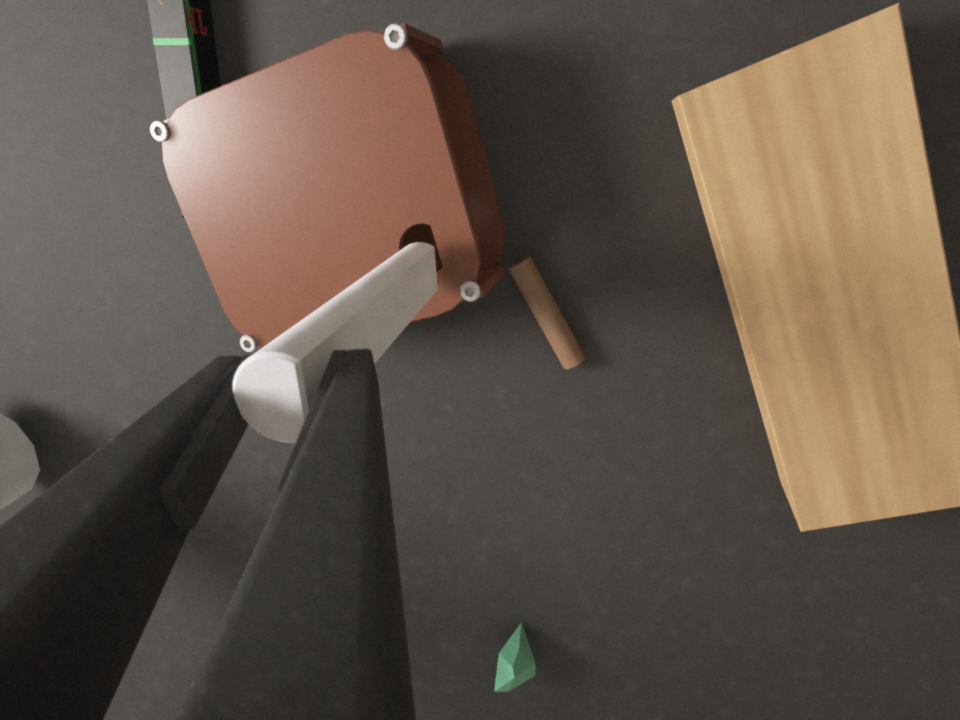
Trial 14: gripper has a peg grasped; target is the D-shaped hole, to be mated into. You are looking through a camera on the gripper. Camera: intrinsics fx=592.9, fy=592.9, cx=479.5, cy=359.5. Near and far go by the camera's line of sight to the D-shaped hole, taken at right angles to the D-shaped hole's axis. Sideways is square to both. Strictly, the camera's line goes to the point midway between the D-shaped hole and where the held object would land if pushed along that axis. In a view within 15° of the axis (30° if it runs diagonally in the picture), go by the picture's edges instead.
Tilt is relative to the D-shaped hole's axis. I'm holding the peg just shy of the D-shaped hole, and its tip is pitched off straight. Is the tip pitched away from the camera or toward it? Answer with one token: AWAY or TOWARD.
AWAY
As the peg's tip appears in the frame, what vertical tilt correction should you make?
Tip tilted down
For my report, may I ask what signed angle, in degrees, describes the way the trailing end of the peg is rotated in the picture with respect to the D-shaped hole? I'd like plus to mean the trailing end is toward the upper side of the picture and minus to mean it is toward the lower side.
-3°
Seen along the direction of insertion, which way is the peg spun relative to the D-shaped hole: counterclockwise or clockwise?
It's spun clockwise.
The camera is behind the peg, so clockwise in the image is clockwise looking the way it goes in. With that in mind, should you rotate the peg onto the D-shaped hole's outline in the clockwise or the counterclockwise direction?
Rotate it in the counterclockwise direction.
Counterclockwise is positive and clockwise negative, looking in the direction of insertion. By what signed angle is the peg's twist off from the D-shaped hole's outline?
-13°
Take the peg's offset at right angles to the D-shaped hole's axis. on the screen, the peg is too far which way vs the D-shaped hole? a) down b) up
a
